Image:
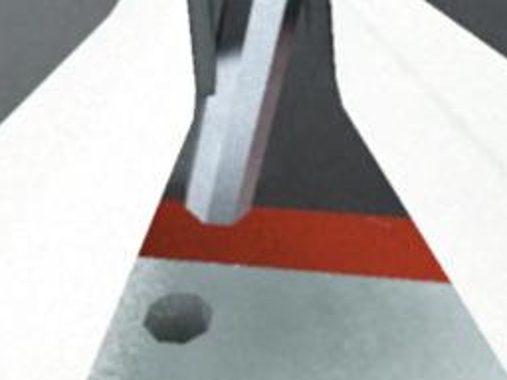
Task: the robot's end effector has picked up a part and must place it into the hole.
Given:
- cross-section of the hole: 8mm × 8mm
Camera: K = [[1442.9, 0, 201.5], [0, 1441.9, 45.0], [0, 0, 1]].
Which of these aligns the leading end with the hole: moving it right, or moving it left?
left
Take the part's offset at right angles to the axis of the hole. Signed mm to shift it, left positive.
6.5 mm
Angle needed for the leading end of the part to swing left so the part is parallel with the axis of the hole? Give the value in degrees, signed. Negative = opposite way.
-13
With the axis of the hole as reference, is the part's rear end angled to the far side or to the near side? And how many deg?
11 degrees to the near side
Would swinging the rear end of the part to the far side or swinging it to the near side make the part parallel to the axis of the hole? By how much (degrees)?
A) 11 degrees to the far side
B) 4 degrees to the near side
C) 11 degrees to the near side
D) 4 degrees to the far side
A
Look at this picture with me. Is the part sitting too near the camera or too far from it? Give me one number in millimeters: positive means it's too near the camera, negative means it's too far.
+1.9 mm
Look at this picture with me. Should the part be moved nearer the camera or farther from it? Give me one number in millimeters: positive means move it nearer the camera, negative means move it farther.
-1.9 mm
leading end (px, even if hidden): [216, 201]
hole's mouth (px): [178, 317]
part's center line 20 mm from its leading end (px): [244, 80]
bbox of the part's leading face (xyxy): [189, 179, 243, 223]
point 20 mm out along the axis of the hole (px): [156, 194]
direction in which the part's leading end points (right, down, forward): [-0.13, 0.69, 0.71]
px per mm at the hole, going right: 8.4
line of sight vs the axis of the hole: 43 degrees
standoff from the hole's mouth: 19.3 mm
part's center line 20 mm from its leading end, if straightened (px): [195, 58]
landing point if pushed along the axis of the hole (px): [234, 320]
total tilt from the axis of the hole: 17 degrees
